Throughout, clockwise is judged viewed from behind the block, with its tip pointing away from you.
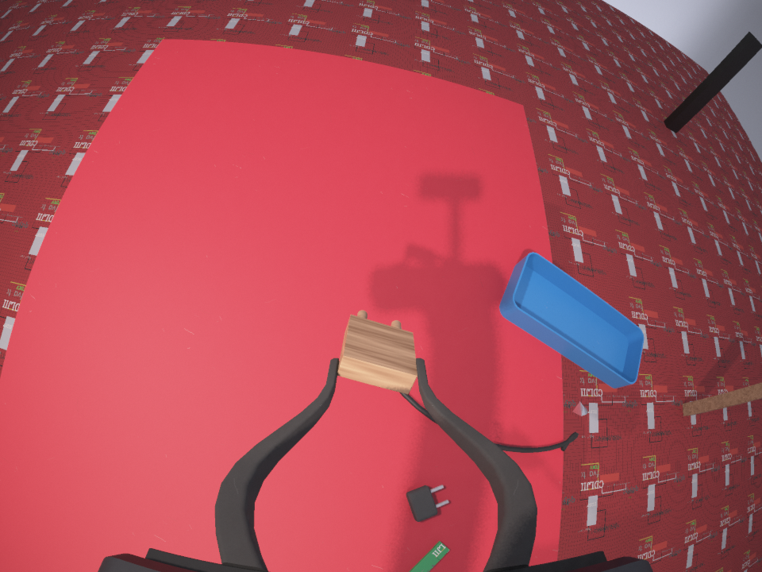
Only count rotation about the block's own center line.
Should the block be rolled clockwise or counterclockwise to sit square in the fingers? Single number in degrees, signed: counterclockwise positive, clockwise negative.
+18
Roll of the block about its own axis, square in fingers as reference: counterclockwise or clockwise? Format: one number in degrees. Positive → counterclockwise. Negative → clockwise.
-18
